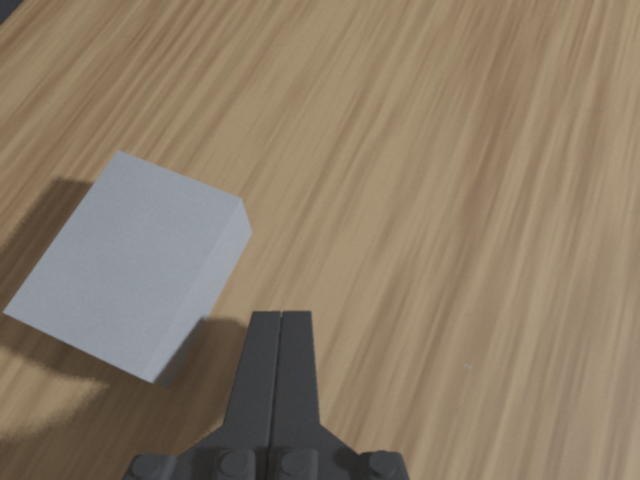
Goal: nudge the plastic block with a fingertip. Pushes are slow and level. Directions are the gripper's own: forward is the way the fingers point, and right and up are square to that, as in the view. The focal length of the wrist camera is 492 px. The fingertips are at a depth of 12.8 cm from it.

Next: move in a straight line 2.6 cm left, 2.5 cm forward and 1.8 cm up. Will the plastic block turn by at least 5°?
Yes
